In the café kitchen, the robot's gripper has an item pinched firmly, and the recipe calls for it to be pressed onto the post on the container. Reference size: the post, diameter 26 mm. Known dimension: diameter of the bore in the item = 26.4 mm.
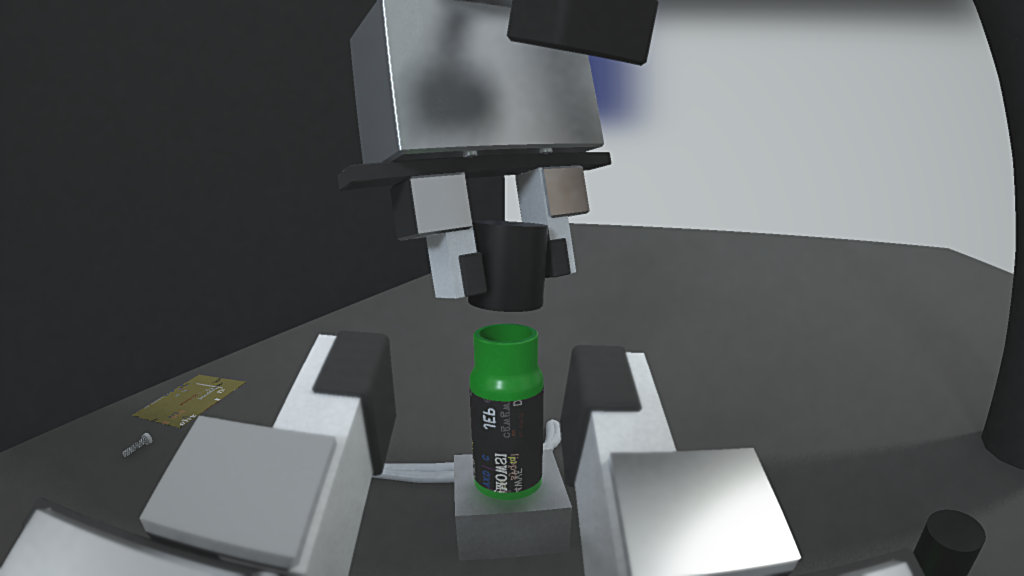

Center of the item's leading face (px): (505,303)
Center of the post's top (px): (505,332)
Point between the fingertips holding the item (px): (508,284)
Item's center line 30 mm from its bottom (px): (509,227)
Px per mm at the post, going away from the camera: 0.8
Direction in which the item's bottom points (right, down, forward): [-0.05, 0.99, 0.16]
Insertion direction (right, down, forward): [0.01, 0.98, 0.21]
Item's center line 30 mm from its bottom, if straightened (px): (504,227)
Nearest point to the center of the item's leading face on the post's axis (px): (505,303)
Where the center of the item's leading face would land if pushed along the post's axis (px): (505,332)

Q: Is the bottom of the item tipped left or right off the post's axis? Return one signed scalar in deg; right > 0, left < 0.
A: -4

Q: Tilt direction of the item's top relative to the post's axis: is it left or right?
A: Right

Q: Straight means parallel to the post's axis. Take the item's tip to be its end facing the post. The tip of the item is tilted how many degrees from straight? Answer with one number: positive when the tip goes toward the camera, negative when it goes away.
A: +3°

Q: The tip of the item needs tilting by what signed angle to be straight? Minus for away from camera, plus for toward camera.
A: -3°
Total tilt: 5°
